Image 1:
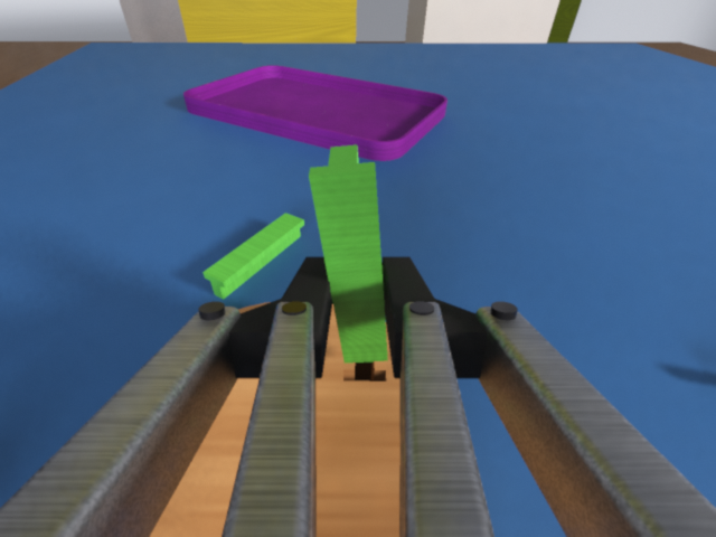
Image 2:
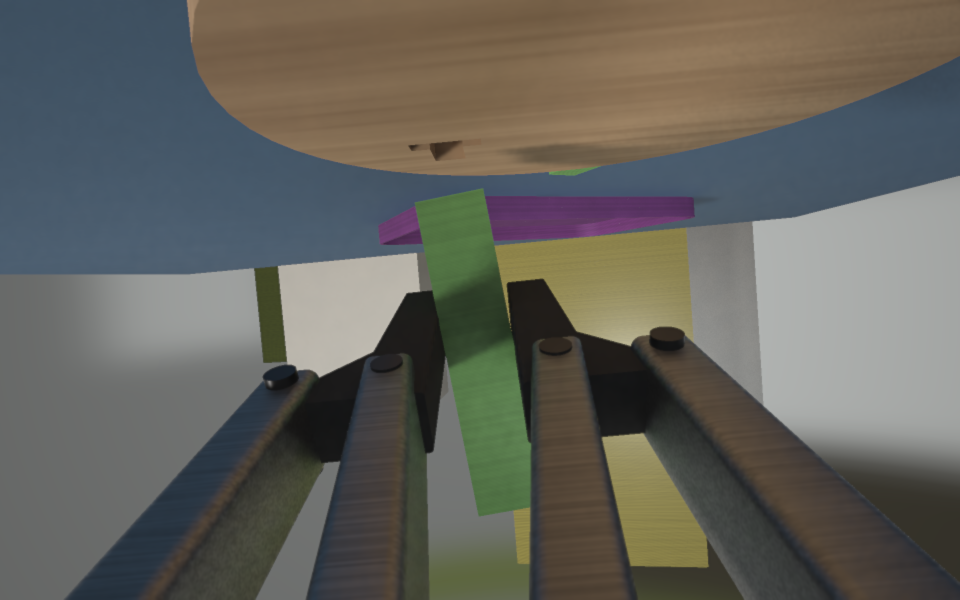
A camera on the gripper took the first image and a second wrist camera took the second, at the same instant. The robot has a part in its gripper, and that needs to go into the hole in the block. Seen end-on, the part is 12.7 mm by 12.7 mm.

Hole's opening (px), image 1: (364, 362)
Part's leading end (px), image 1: (365, 344)
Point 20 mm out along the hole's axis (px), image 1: (367, 321)
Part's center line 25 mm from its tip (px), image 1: (358, 283)
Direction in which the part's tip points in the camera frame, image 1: [0.09, 0.76, 0.64]
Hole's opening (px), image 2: (447, 151)
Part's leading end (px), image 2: (451, 200)
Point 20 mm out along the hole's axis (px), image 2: (456, 255)
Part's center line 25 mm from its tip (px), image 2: (477, 326)
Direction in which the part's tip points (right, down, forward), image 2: [-0.20, -0.98, -0.04]
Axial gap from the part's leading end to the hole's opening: 9 mm
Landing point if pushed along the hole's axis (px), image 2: (447, 151)
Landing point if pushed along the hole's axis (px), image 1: (364, 362)

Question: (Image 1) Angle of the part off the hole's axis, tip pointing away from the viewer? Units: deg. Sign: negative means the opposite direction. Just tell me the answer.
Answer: 0

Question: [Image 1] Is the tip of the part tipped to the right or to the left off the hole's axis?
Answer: Right

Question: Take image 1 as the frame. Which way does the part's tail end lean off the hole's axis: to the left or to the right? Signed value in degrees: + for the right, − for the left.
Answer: -7
